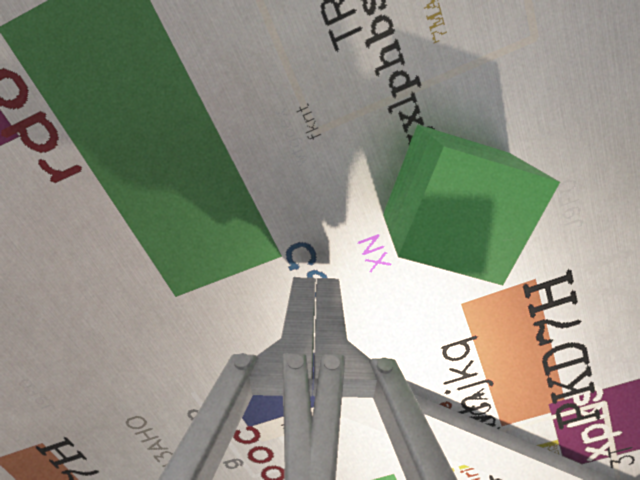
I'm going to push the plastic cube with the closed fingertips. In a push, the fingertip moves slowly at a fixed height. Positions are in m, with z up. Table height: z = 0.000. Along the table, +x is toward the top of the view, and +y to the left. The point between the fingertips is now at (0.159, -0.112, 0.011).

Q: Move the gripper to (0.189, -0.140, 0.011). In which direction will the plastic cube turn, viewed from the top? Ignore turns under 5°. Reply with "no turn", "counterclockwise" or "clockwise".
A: clockwise

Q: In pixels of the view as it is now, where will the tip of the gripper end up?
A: (400, 207)

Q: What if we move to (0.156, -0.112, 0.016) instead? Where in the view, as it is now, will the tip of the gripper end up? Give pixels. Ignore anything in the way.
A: (315, 299)
